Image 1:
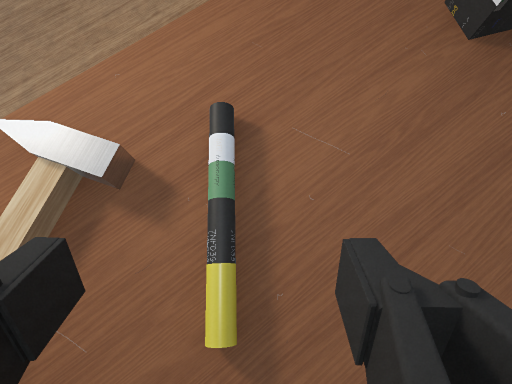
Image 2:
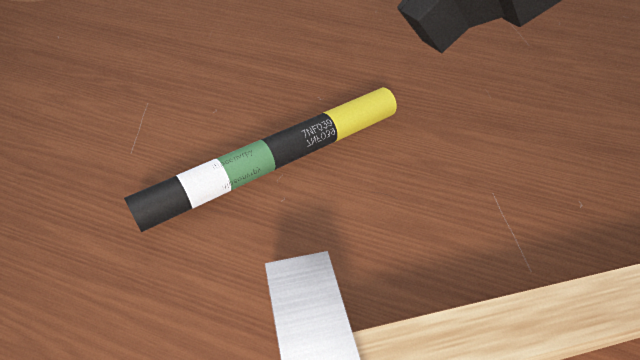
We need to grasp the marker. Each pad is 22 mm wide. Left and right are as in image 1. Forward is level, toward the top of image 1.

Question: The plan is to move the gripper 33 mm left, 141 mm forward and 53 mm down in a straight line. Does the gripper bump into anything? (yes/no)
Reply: no
